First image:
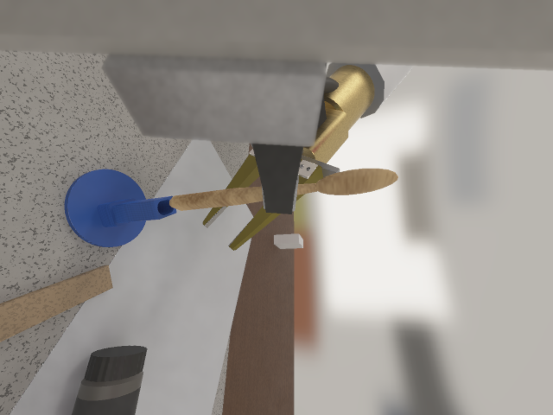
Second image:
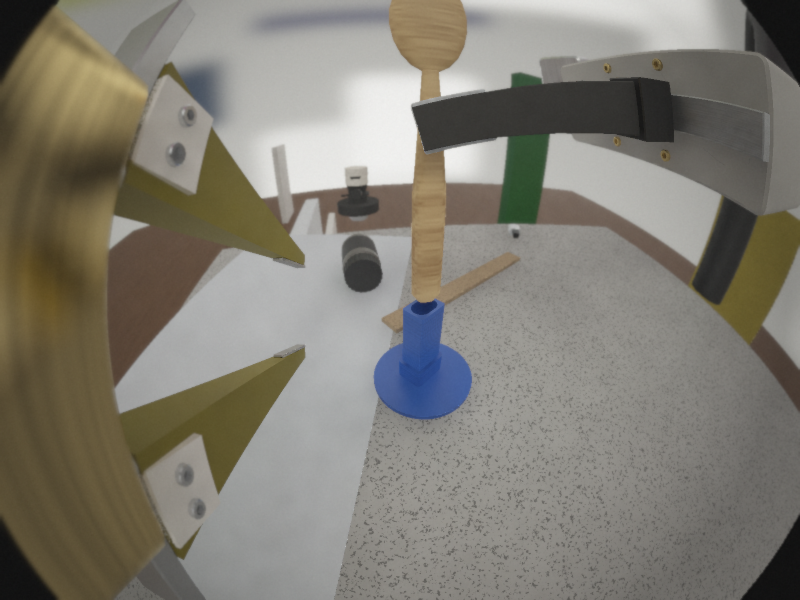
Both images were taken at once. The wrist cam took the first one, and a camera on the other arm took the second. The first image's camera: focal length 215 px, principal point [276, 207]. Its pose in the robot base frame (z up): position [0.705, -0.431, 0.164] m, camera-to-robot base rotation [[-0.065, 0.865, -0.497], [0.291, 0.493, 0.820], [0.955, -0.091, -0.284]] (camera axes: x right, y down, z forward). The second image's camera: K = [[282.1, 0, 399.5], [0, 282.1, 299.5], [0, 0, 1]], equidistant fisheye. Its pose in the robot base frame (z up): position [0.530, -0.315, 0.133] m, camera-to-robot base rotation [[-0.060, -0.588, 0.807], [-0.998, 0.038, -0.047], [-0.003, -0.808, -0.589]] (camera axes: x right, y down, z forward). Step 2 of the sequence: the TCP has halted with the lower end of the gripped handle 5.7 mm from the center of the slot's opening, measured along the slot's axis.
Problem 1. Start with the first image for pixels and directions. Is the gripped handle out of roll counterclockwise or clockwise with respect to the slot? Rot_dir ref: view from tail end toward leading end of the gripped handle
clockwise
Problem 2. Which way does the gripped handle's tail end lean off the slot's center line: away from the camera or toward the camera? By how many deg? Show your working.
Leading end at [173, 203]
50 mm back along its center line: [241, 196]
If it were straight, that would be at [240, 196]
The difference has a component of 0.6 px away from the camera
At about 0.71 px/mm, that's 0.6 / 0.71 = 0.8 mm
Its tail end leans asin(0.8 / 50) = 1° that way, so its leading end points toward the camera
Answer: away, 1°
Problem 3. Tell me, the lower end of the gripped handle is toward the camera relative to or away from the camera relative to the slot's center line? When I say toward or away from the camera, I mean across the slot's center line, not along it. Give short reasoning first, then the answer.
The first image: leading end at [173, 203], slot at [165, 207]
The second image: leading end at [425, 298], slot at [424, 306]
Let g be the gap along the axis, d the offset away from the first image's camera, and s the offset downward in the first image
s ≈ -1.6 mm
In the first image it looks 4.9 mm out along the axis: 0.73 g + 0.69 d = 4.9
In the second image it looks 3.4 mm out along the axis: 0.8 g - 0.42 d + 0.43 s = 3.4
Solving: g = 5.7 mm, d = 1.1 mm
Answer: away
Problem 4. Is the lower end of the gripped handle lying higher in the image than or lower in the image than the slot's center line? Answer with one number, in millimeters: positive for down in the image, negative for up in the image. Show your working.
Leading end at [173, 203], slot at [165, 207]
Gap along the axis ≈ 5.7 mm
Pushed straight in, it lands at [166, 204]
Its miss has a component of 2.4 px up in the image
Scale that way ≈ 1.47 px/mm
Offset = 2.4 / 1.47 = 1.6 mm
Answer: -1.6
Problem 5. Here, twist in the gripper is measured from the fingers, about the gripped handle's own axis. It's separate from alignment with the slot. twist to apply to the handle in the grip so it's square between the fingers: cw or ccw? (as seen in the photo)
cw
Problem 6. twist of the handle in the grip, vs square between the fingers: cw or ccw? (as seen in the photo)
ccw
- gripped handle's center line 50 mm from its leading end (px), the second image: [429, 191]
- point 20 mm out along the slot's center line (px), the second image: [426, 270]
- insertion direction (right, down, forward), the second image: [0.00, 0.81, 0.59]
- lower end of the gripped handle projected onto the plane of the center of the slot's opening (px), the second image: [424, 308]
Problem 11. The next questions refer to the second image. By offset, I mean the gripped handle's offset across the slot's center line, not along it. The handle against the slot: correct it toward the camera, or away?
away
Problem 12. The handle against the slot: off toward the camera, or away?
toward the camera
